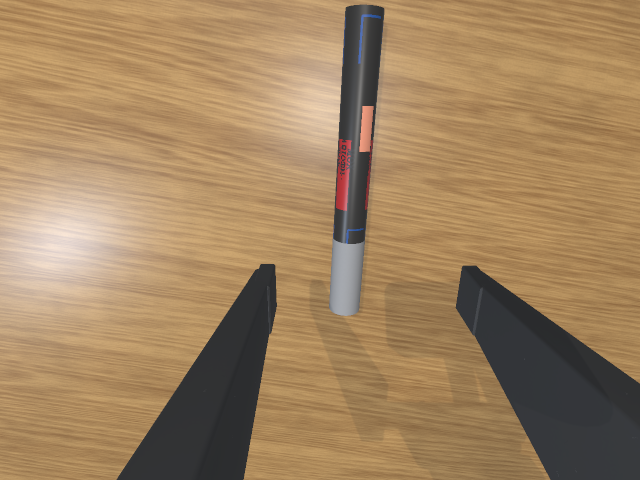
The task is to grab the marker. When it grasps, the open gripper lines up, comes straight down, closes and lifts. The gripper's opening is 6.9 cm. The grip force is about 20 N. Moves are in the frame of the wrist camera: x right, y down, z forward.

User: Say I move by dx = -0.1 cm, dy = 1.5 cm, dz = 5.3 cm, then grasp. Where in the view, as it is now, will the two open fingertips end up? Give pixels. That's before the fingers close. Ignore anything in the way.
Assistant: (286, 302) and (419, 303)

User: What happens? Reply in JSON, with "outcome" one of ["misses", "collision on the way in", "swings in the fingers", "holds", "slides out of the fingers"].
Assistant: {"outcome": "slides out of the fingers"}
